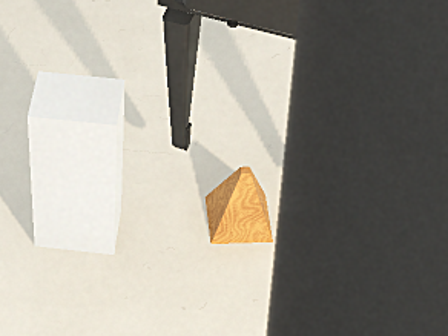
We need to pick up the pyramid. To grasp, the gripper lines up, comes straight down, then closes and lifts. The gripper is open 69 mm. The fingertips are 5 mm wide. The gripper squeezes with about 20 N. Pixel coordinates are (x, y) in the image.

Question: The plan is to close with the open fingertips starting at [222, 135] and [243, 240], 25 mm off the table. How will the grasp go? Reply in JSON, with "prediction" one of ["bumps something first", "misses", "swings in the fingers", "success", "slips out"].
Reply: {"prediction": "success"}
